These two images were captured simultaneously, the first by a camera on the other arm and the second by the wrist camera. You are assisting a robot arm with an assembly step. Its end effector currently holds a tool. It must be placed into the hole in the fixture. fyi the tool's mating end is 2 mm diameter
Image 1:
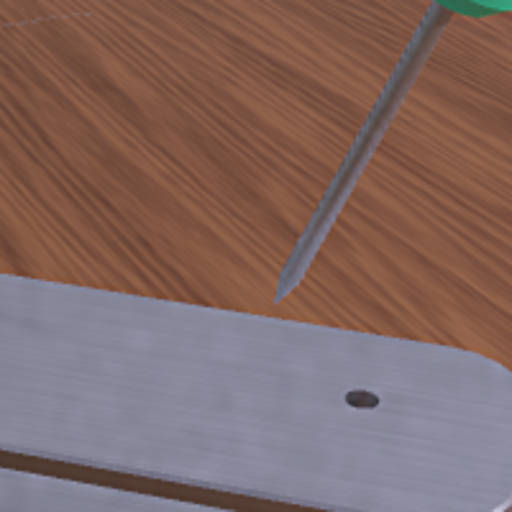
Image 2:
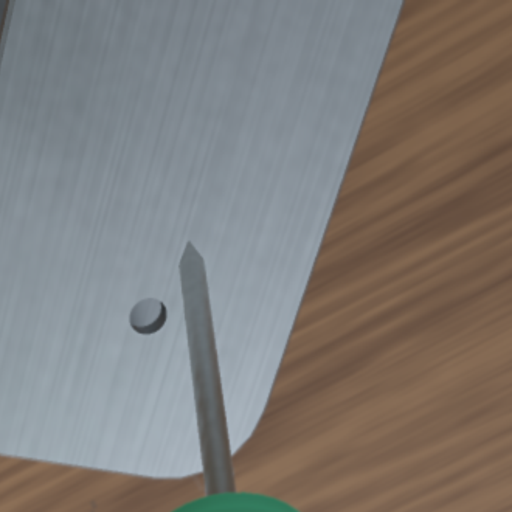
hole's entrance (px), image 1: (361, 399)
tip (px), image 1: (275, 302)
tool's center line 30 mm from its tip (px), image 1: (435, 20)
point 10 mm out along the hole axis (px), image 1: (374, 305)
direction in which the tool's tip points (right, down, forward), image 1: [-0.37, 0.67, 0.64]
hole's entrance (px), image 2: (148, 316)
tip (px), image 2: (188, 242)
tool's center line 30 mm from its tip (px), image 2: (222, 502)
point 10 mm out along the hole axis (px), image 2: (174, 352)
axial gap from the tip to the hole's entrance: 0.94 cm
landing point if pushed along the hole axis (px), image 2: (162, 215)
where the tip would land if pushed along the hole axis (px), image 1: (266, 390)

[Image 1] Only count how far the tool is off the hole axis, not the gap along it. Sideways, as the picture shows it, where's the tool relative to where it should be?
Too far left

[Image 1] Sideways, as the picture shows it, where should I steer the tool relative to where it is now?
Further right

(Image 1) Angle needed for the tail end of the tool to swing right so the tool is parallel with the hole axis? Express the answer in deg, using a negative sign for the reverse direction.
-21

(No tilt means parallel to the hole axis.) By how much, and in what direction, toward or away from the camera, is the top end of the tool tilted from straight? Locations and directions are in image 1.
6° toward the camera

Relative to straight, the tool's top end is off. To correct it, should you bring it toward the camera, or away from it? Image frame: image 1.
away

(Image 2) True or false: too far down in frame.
False
